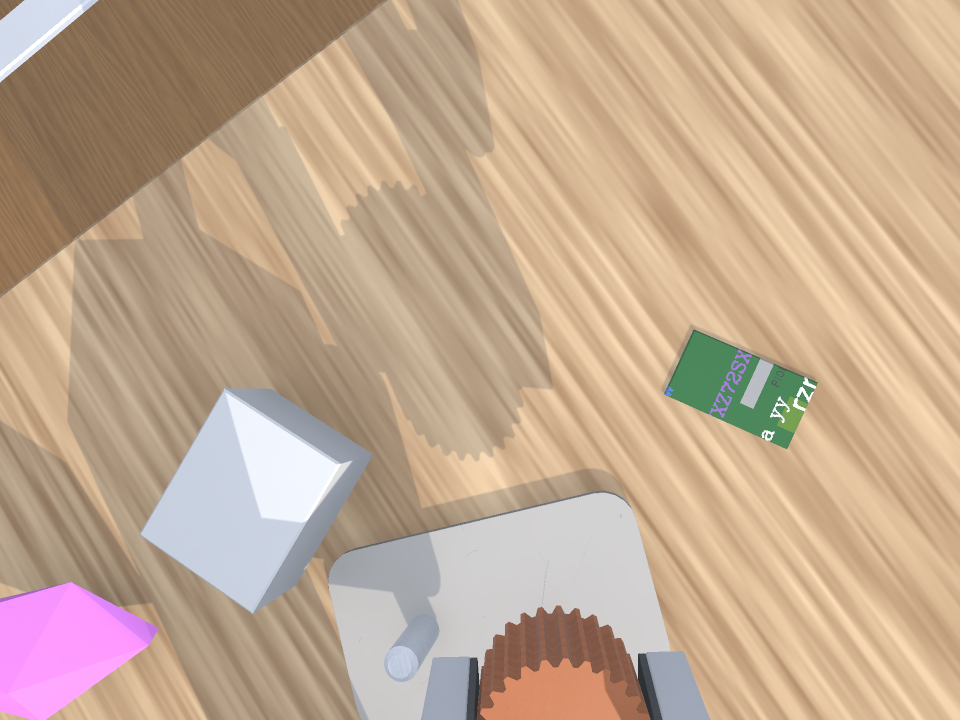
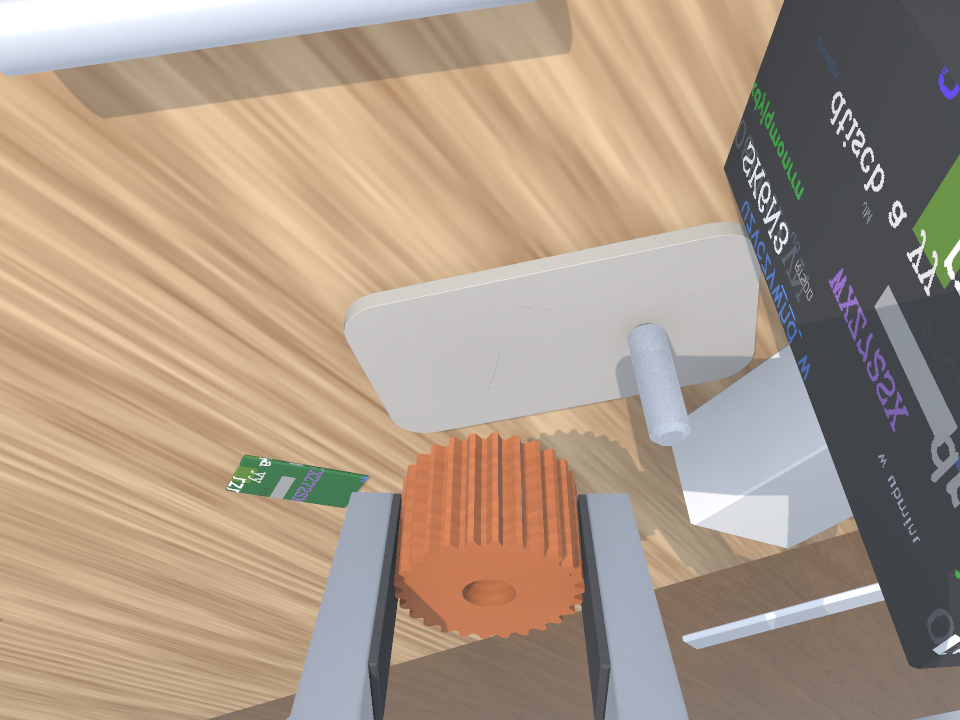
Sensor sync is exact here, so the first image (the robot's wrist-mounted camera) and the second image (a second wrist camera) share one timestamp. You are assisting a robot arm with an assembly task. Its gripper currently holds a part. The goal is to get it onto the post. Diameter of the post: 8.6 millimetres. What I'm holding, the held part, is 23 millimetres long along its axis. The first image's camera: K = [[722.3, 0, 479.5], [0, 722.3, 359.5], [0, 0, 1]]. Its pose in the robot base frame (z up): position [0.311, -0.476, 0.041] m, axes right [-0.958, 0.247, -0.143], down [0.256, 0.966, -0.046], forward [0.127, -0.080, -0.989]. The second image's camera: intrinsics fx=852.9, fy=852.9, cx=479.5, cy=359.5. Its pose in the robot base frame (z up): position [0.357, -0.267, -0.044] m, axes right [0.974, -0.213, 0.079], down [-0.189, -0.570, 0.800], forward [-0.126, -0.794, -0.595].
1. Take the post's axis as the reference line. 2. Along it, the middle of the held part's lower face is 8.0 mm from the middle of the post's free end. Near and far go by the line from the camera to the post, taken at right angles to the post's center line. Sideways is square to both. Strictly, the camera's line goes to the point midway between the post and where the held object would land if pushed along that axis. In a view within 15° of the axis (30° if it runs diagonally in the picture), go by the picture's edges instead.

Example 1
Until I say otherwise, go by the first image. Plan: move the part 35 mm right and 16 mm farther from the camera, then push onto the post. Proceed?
No. That move goes the wrong way. Tilt the part's back end 8° left and 5° closer to the camera, pivoting on its leading end. Shift the part 35 mm left and 16 mm farther from the camera. Then guide it straight on.

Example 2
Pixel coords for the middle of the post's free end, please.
[399, 666]

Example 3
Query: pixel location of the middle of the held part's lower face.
[557, 679]

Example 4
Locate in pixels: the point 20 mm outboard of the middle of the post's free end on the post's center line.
[376, 700]

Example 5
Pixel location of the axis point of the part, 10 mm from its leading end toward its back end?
[560, 705]

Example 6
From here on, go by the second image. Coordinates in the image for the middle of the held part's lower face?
[489, 488]

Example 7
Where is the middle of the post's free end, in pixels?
[671, 438]

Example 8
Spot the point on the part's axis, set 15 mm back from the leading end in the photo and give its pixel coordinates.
[489, 553]

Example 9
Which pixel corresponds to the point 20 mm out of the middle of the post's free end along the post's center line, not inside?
[693, 528]

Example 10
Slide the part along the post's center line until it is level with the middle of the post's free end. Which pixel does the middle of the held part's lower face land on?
[486, 452]

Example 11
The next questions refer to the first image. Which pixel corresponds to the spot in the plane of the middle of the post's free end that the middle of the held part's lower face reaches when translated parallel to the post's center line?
[558, 666]

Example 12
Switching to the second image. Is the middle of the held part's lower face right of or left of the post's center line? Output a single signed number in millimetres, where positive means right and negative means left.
-38
